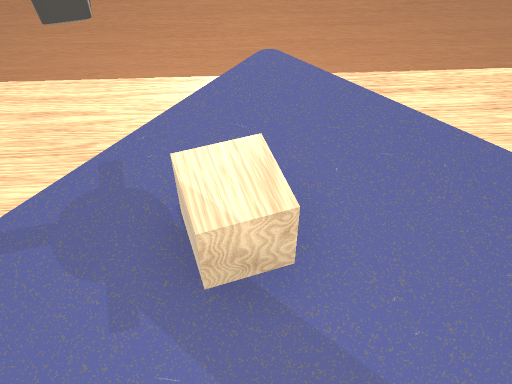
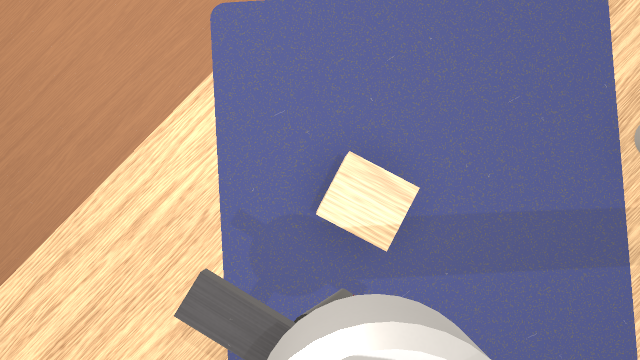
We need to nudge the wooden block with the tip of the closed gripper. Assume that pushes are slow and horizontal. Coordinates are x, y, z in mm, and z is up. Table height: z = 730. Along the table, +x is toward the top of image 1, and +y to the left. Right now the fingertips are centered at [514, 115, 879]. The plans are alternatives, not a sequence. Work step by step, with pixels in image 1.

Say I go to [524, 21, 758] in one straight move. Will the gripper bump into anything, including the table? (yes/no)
Path of the gripper's tip: [67, 12] to [317, 219]
Height above the table: 149 mm to 28 mm
After 128 mm, a finger hits the wooden block at [292, 193].
Answer: yes

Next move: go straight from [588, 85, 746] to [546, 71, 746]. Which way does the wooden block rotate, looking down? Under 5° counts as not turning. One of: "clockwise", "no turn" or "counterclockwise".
Center of mass: [233, 209]
Path: [208, 155] to [227, 204]
The line of the push goes through the center of mass.
That leaves almost no lever to turn it.
Answer: no turn

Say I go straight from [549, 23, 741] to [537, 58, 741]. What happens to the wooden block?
Center of mass: [233, 209]
Path: [308, 206] to [248, 222]
Looking along the push, its line passes 1 mm left of the center of mass.
That leaves almost no lever to turn it.
Answer: It slides along with almost no turn.

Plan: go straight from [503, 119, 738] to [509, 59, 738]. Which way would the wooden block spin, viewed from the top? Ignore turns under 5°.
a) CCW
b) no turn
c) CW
Center of mass: [233, 209]
Path: [134, 275] to [247, 264]
Looking along the push, its line passes 26 mm right of the center of mass.
Pushing on the right turns it counterclockwise.
Answer: a

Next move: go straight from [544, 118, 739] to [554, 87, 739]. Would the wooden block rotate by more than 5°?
Center of mass: [233, 209]
Path: [148, 214] to [202, 201]
Looking along the push, its line passes 25 mm left of the center of mass.
Pushing on the left turns it clockwise.
Answer: Yes.
